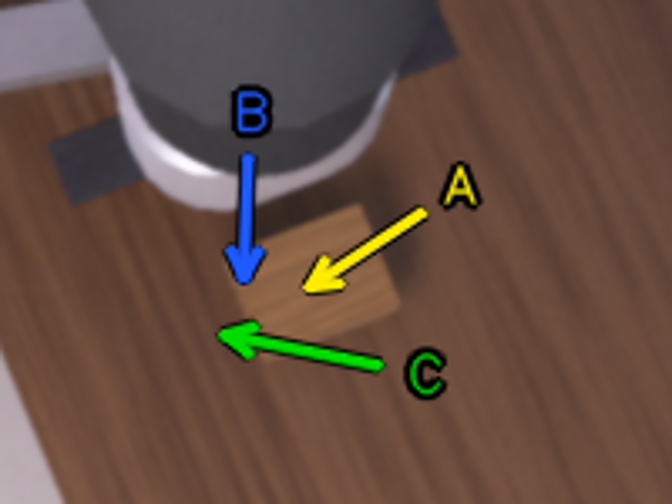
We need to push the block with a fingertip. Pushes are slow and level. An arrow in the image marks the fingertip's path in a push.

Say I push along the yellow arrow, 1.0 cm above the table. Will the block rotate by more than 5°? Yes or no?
No
